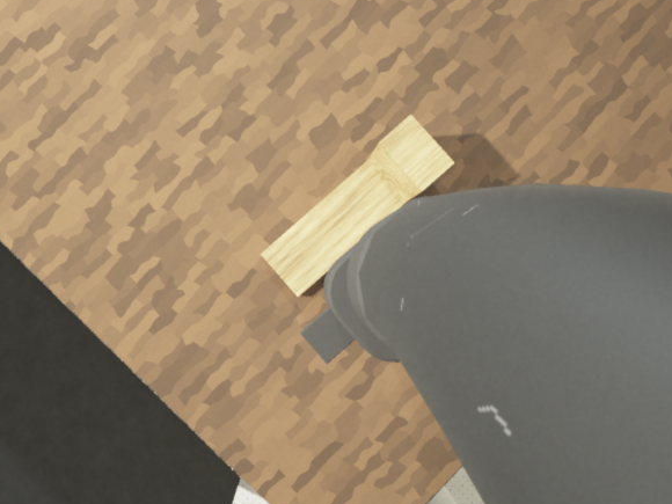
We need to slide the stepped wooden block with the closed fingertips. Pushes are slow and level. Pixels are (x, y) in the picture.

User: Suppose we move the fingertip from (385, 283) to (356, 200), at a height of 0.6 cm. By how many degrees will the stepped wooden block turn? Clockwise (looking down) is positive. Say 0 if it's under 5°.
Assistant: 17
